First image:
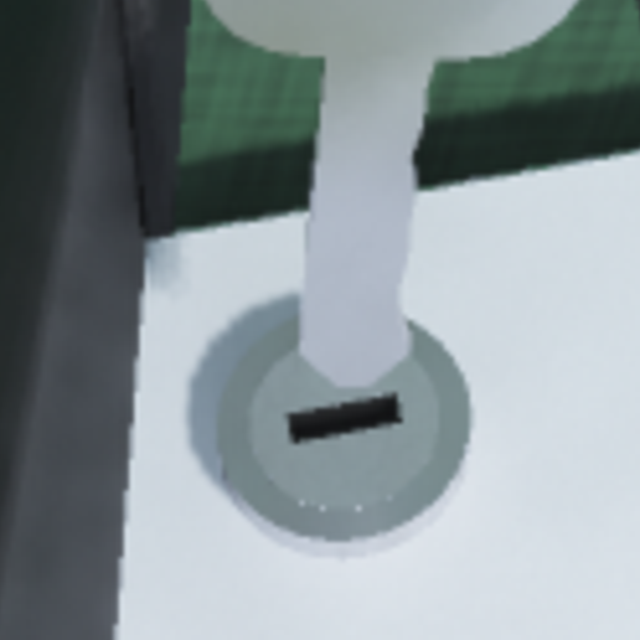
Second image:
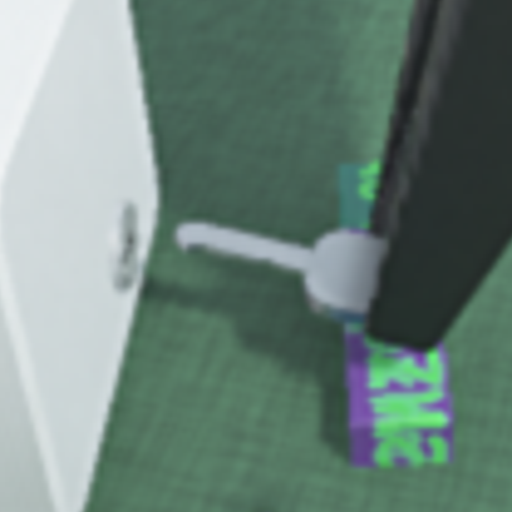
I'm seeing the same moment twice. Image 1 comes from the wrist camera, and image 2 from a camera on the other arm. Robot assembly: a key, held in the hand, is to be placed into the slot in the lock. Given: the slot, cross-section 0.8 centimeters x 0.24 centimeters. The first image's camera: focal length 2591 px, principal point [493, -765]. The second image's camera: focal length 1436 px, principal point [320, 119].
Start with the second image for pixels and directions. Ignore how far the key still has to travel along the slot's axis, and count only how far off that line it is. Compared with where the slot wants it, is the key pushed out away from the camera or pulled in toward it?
Pulled in

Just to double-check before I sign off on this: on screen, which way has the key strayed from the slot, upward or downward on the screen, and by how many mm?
Upward, 2.5 mm

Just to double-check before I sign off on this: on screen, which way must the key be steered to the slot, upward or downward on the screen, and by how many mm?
Downward, 2.5 mm

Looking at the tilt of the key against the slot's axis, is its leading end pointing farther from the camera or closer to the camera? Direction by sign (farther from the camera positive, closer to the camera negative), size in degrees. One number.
-1.1

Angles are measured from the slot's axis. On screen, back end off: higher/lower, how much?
Lower, 13.0°

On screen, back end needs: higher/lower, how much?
Higher, 13.0°

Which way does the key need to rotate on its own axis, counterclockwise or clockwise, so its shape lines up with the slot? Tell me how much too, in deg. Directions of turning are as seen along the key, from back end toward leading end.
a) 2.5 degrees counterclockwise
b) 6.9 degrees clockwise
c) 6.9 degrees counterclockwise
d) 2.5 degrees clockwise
c

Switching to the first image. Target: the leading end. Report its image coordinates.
[351, 375]

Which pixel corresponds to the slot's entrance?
[344, 418]

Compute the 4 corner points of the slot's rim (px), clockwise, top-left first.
[286, 414], [396, 393], [402, 423], [291, 444]

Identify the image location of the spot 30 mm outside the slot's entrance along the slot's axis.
[329, 145]

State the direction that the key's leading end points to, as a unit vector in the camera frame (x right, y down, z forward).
[-0.09, 0.93, 0.35]

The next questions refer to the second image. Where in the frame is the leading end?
[177, 233]

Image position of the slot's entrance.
[129, 245]

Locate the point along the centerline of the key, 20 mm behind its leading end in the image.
[272, 256]

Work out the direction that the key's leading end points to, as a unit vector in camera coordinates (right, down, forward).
[-0.97, -0.23, 0.09]

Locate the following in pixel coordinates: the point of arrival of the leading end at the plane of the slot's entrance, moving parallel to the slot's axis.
[126, 232]

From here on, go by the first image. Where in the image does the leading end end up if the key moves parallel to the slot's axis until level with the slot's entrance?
[356, 463]

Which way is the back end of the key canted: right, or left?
It's canted right.

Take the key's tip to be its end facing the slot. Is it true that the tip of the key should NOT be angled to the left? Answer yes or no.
yes

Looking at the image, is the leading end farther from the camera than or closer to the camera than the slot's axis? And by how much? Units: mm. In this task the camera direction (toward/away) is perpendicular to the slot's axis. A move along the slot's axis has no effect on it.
3.5 mm closer
